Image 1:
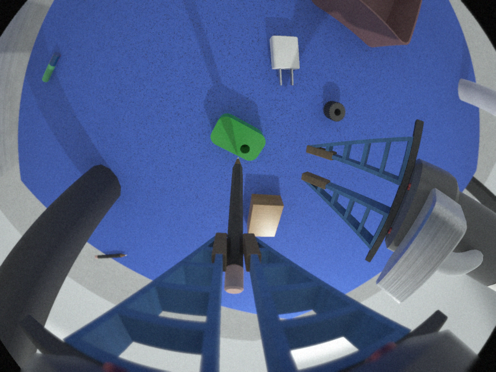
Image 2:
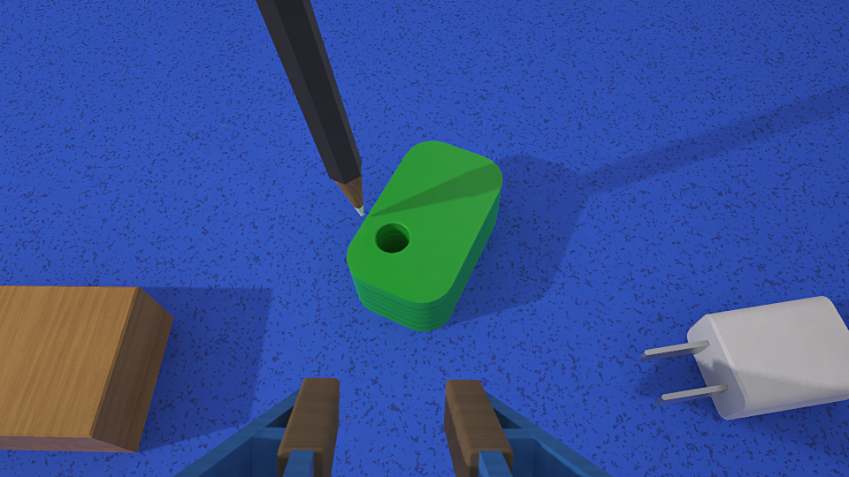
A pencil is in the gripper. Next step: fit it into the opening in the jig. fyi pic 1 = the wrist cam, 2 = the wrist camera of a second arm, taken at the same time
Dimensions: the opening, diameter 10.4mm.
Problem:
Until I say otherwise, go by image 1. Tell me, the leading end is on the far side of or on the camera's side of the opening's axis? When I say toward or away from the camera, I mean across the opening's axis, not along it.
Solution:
far side

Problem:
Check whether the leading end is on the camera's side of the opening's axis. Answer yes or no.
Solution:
no

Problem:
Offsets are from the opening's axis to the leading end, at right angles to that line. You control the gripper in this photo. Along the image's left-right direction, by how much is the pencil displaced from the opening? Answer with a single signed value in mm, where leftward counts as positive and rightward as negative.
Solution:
+8.0 mm

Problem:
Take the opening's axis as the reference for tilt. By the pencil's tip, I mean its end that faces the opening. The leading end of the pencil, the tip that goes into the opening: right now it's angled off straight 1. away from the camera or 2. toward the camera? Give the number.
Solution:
2

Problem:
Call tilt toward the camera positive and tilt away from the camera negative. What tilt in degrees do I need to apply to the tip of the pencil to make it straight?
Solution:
-4°

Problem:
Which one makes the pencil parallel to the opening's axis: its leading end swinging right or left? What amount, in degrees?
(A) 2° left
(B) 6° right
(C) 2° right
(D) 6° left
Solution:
A
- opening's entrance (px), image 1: (244, 149)
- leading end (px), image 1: (238, 157)
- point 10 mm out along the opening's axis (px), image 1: (245, 152)
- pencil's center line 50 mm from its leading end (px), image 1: (237, 184)
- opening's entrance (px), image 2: (392, 237)
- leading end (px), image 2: (362, 214)
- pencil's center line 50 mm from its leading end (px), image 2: (317, 91)
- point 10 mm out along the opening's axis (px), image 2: (389, 219)
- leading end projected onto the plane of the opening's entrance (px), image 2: (363, 218)
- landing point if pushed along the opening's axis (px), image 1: (238, 156)

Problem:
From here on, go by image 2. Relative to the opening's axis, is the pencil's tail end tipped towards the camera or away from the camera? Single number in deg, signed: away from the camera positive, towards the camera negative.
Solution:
+2
